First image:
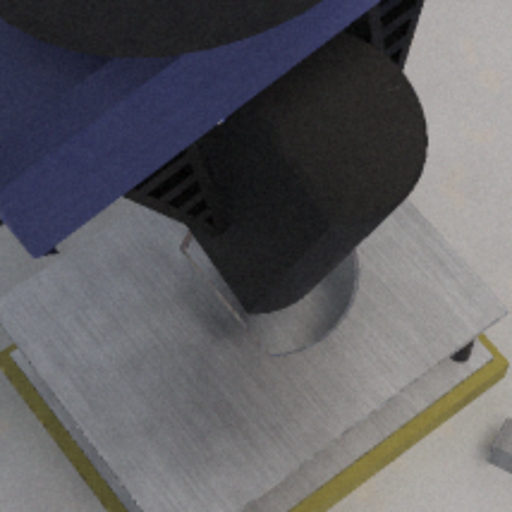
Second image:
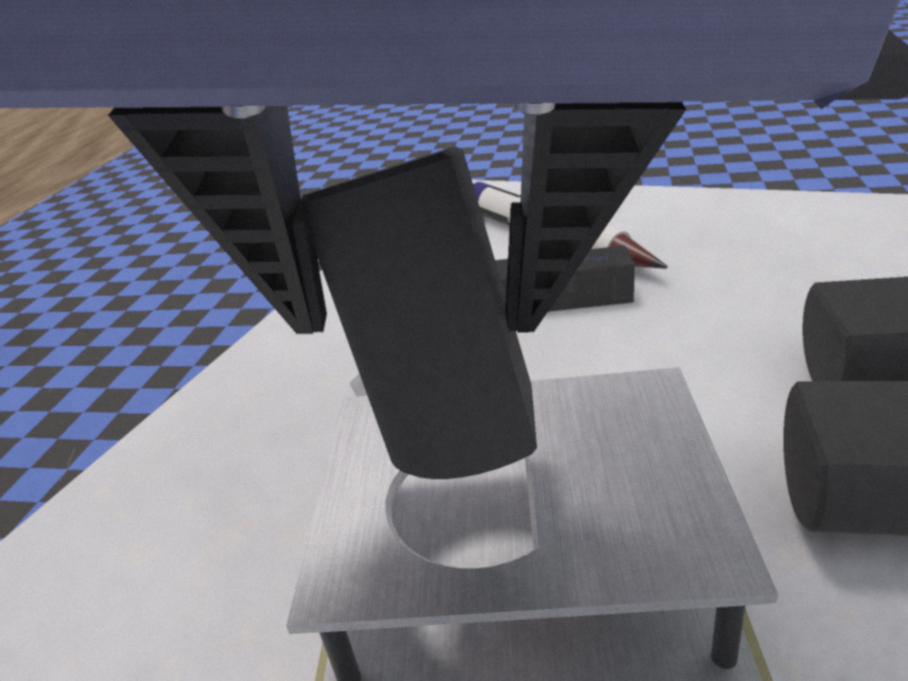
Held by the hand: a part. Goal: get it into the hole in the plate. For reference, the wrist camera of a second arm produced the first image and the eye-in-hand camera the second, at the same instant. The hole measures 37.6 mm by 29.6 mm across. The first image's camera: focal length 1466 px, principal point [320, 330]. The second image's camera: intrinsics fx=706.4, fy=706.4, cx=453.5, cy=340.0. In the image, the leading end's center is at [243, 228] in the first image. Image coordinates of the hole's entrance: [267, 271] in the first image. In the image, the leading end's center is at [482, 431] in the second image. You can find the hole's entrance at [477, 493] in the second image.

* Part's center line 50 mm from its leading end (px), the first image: [324, 127]
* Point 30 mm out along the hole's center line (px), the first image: [264, 204]
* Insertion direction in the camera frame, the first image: [-0.02, 0.40, 0.92]
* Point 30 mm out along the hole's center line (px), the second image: [459, 379]
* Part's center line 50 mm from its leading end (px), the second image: [402, 179]
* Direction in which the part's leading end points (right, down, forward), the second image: [0.29, 0.92, 0.26]
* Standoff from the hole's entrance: 19.2 mm
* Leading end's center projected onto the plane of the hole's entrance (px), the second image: [492, 502]
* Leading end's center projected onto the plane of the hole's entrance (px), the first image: [246, 269]

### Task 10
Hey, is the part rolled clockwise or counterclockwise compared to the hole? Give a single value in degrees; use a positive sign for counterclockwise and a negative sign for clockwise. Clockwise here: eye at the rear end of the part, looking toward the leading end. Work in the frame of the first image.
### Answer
0.3

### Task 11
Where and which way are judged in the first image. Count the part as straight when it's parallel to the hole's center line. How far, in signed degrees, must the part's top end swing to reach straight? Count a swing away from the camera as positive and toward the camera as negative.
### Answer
+7.5°

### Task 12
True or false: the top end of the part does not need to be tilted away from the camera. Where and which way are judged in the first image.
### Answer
False

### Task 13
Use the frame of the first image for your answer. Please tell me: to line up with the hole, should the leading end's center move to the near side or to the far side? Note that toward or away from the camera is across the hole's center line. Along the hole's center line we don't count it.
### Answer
Near side

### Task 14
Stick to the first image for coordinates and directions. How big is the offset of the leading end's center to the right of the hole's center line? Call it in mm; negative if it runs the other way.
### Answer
-4.4

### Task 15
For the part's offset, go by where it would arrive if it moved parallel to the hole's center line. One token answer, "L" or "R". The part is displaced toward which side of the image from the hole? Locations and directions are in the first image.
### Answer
L
